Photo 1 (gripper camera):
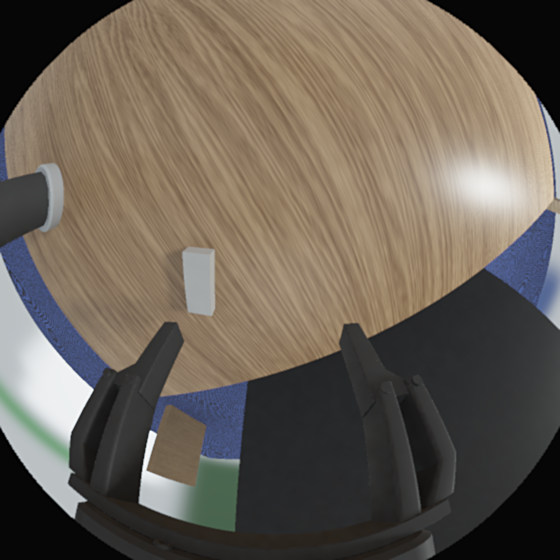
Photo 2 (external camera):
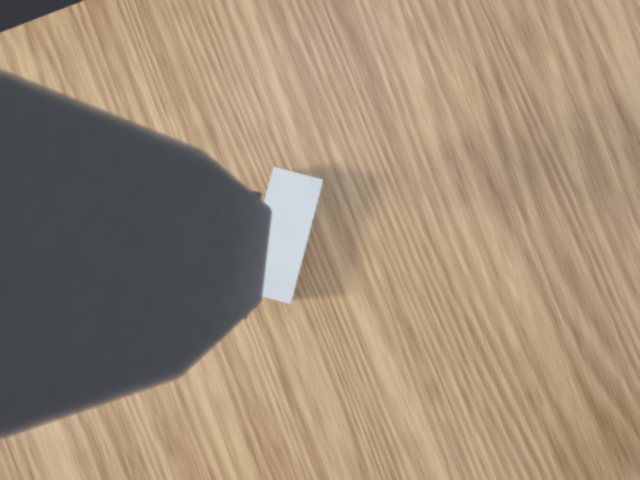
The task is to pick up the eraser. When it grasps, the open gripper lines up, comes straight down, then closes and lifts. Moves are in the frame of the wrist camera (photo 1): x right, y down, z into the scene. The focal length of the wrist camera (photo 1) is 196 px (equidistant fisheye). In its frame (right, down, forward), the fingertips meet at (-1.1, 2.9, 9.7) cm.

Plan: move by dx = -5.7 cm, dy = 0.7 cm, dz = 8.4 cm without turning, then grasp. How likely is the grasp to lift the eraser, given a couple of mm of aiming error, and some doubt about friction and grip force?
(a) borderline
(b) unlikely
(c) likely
b

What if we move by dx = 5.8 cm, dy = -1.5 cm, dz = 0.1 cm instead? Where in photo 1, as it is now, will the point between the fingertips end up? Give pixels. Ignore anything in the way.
(366, 304)

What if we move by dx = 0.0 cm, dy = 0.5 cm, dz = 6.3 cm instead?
(266, 320)
